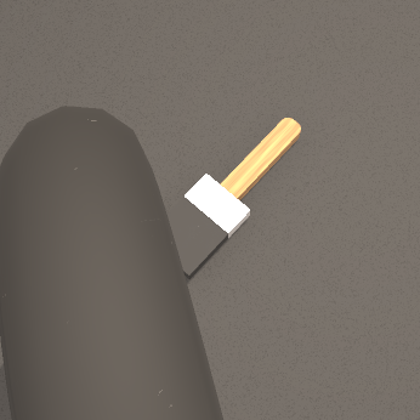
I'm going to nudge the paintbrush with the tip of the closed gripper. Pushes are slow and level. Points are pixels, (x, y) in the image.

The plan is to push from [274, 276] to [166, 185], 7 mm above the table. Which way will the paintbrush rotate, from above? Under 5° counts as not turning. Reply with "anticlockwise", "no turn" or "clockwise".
clockwise
